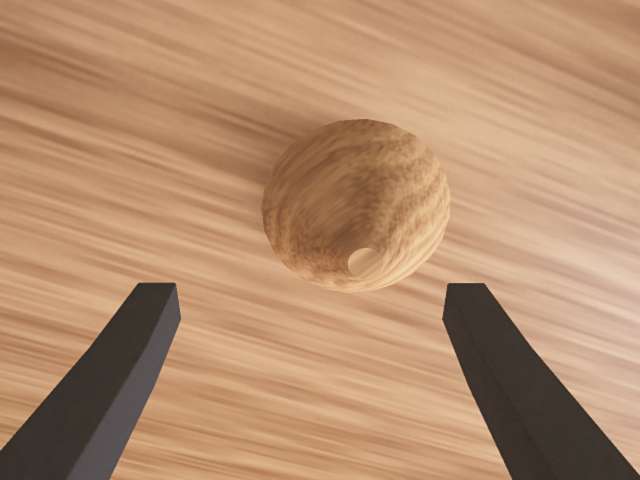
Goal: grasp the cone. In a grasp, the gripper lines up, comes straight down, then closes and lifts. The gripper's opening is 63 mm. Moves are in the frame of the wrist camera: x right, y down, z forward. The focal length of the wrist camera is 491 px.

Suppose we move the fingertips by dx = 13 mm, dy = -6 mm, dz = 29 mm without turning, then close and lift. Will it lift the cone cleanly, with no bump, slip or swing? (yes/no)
no
